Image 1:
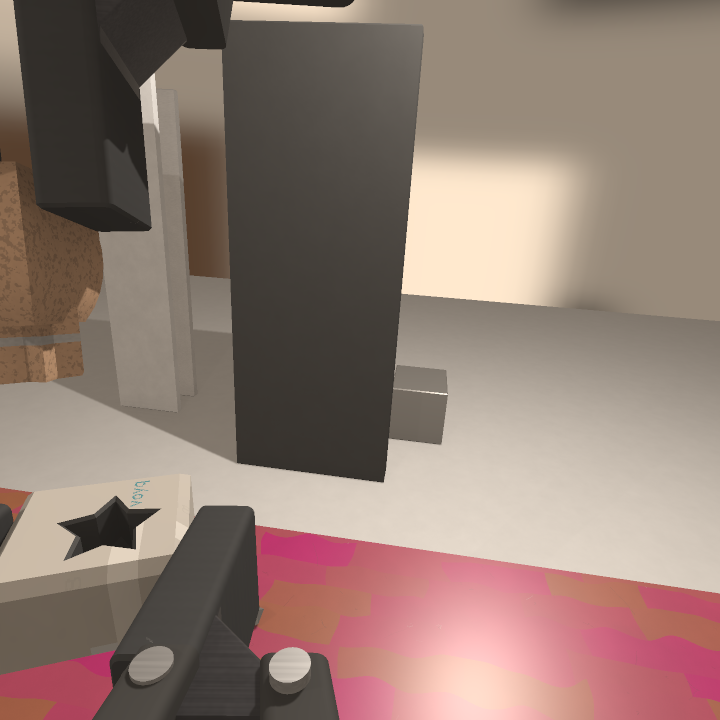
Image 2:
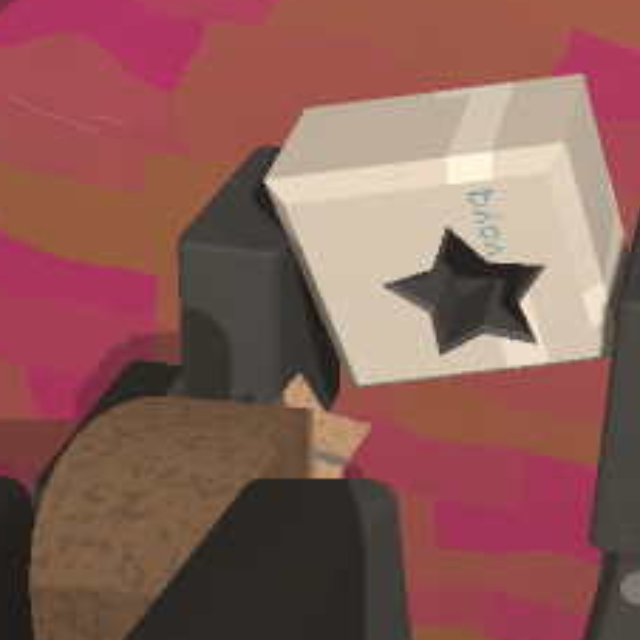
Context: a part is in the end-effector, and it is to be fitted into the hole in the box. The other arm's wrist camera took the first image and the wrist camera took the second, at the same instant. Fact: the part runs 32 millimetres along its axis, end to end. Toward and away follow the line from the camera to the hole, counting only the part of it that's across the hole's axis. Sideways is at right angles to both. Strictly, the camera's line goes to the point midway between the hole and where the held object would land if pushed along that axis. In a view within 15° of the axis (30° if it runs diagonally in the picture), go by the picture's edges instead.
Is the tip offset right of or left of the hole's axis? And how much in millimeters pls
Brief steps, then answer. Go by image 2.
Tip at (302, 437), hole at (470, 296)
Gap along the axis ≈ 25.9 mm
Pushed straight in, it lands at (379, 256)
Its miss has a component of 100.1 px left
Scale that way ≈ 10.15 px/mm
Offset = 100.1 / 10.15 = 9.9 mm
Answer: left, 9.9 mm

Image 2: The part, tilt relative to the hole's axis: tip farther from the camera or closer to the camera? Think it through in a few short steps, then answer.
Tip at (302, 437)
10 mm back along its center line: (253, 501)
If it were straight, that would be at (264, 527)
The difference has a component of 18.7 px closer to the camera
At about 8.8 px/mm, that's 18.7 / 8.8 = 2.1 mm
Its rear end leans asin(2.1 / 10) = 12° that way, so its tip points farther from the camera
Answer: farther

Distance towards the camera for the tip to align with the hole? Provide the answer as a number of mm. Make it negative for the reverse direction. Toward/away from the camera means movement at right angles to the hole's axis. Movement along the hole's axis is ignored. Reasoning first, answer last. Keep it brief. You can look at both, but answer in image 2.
Image 2: tip at (302, 437), hole at (470, 296)
Image 1: tip at (40, 378), hole at (107, 525)
Let g be the gap along the axis, d the offset away from image 2's camera, and s the offset to the right in image 2
s ≈ -9.9 mm
In image 2 it looks 15.0 mm out along the axis: 0.64 g + 0.77 d + 0.04 s = 15.0
In image 1 it looks 25.7 mm out along the axis: 0.81 g - 0.41 d - 0.42 s = 25.7
Solving: g = 25.8 mm, d = -1.5 mm
Answer: -1.5

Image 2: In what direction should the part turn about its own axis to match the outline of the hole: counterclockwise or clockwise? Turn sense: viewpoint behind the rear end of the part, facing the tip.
counterclockwise

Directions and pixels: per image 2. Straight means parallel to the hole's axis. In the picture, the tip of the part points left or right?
right

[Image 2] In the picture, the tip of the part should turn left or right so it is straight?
left
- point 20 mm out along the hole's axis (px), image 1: (90, 424)
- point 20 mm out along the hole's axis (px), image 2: (428, 432)
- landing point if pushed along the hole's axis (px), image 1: (67, 509)

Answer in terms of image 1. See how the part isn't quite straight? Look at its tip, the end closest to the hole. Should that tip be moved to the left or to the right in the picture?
Right

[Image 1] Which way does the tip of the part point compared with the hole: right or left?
Left

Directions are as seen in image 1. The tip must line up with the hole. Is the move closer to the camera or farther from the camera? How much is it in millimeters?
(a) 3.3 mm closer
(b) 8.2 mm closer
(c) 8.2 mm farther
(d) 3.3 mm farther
b

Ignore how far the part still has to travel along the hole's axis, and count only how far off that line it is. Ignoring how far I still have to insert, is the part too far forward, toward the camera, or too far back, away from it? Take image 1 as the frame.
It's too far back.
